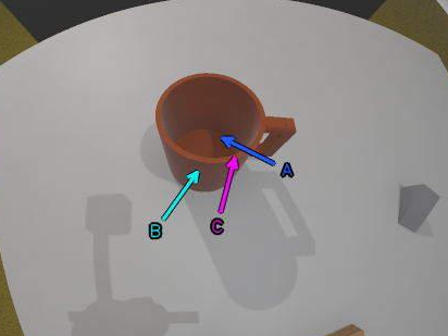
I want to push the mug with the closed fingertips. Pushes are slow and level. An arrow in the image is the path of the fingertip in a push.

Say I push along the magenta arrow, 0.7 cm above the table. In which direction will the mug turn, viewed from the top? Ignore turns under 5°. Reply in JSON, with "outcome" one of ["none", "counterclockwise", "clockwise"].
{"outcome": "counterclockwise"}
